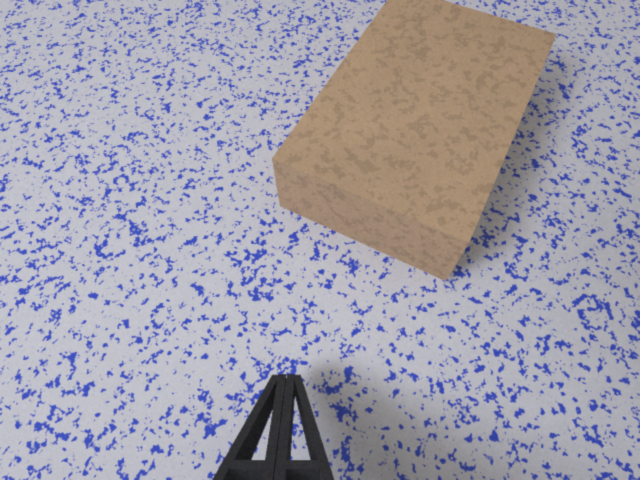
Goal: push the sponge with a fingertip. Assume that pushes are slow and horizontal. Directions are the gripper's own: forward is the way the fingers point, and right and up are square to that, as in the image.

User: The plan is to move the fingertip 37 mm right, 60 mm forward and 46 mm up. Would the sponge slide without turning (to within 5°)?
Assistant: Yes

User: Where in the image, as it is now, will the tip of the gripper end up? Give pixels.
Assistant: [402, 154]

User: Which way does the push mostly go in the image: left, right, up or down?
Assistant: up

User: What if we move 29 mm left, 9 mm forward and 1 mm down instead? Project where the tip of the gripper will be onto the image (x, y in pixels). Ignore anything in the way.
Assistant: [187, 361]

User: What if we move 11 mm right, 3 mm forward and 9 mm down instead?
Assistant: [330, 399]
